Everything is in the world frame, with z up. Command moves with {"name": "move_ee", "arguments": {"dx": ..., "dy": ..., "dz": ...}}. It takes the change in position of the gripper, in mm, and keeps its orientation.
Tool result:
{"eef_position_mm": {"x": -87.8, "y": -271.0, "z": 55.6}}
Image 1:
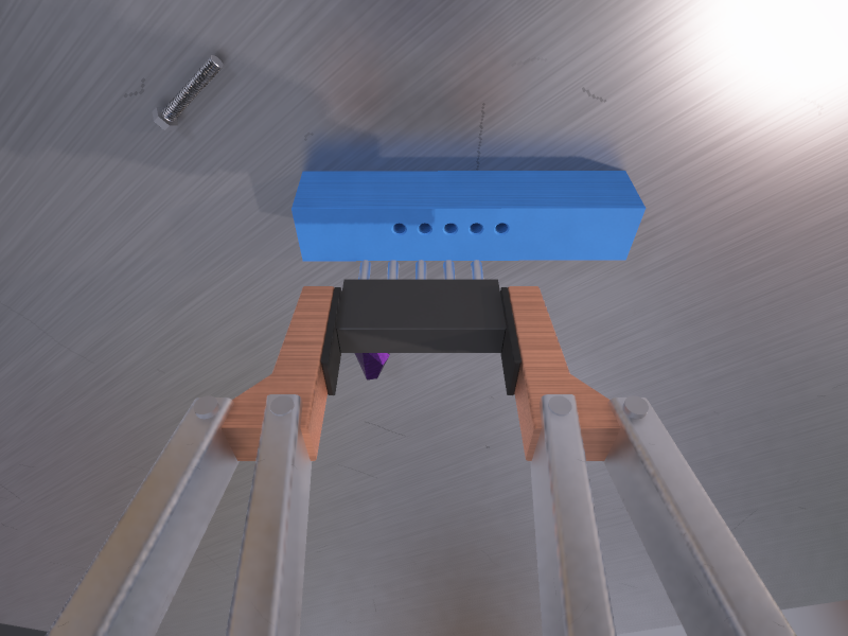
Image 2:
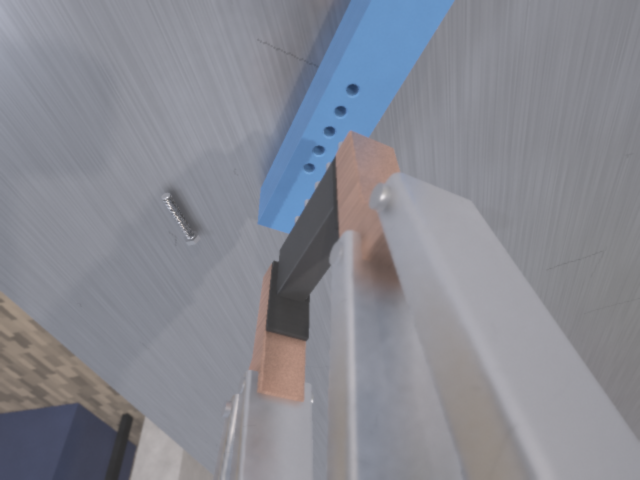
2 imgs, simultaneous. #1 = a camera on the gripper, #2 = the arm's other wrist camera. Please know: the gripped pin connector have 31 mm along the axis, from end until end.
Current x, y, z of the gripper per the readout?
{"x": -87.8, "y": -271.0, "z": 55.6}
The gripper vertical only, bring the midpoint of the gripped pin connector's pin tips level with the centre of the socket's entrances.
{"name": "move_ee", "arguments": {"dx": 0.0, "dy": 0.0, "dz": -16.7}}
